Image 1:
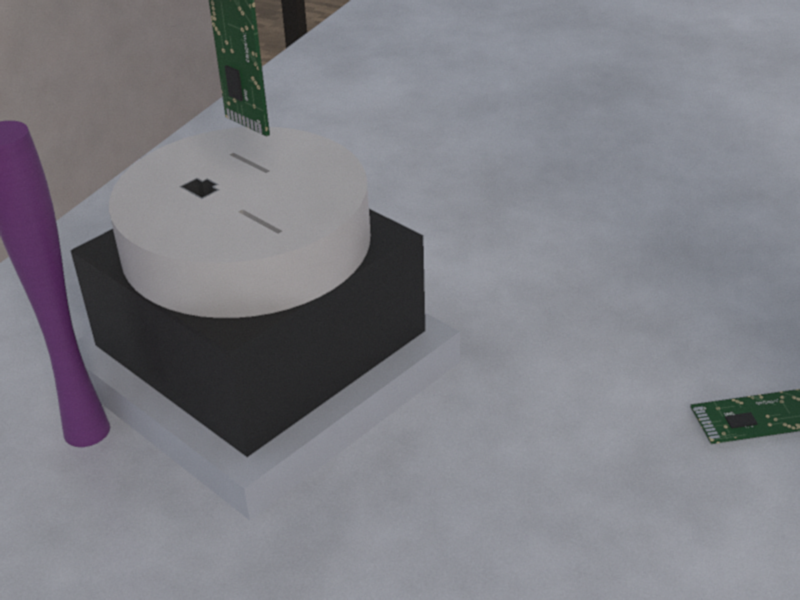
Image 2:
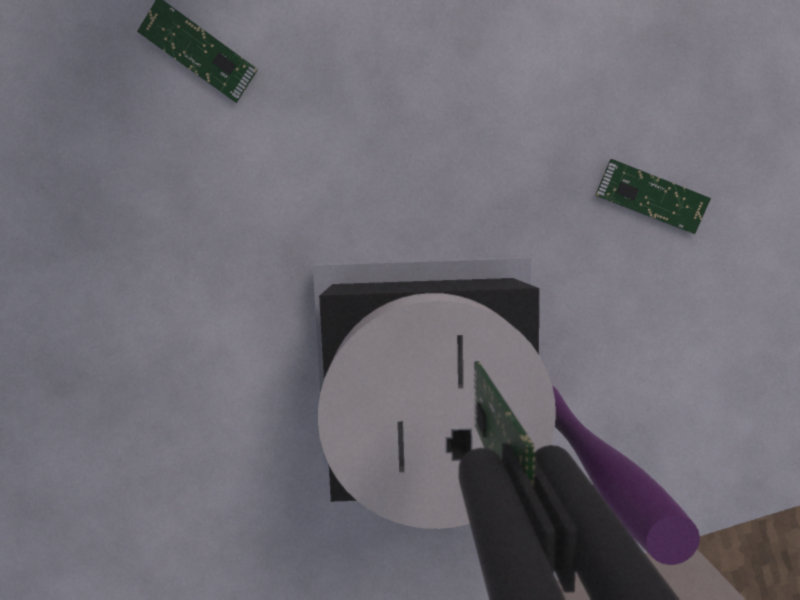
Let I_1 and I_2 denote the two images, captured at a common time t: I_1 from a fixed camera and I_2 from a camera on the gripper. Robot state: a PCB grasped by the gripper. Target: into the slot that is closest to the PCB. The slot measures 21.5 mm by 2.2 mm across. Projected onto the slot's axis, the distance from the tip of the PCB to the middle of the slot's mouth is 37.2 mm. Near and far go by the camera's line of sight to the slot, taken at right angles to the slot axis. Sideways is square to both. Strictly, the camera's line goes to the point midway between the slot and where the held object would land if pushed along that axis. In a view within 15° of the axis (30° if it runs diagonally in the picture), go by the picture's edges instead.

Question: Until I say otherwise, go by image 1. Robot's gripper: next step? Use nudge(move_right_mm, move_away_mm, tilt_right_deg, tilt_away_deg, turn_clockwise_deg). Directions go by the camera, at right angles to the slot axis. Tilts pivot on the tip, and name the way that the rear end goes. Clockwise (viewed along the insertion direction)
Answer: nudge(0.0, 0.0, 0, 0, 0)
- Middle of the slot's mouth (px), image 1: [260, 221]
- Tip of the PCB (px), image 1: [247, 126]
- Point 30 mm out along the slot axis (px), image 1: [250, 145]
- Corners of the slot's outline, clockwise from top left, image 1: [237, 211], [242, 209], [282, 231], [278, 233]
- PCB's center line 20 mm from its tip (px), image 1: [240, 70]
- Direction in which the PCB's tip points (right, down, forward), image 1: [0.03, 0.79, 0.61]
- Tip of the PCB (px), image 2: [476, 393]
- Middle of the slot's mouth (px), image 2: [460, 362]
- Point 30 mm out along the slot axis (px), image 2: [473, 386]
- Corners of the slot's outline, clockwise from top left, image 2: [457, 335], [462, 334], [463, 388], [457, 388]
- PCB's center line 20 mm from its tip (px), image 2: [489, 417]
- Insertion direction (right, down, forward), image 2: [-0.02, -0.14, 0.99]
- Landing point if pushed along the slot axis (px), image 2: [460, 361]
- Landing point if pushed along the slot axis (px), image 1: [260, 221]
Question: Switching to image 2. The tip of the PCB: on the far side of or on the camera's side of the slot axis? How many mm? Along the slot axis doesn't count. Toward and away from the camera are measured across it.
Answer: 0 mm
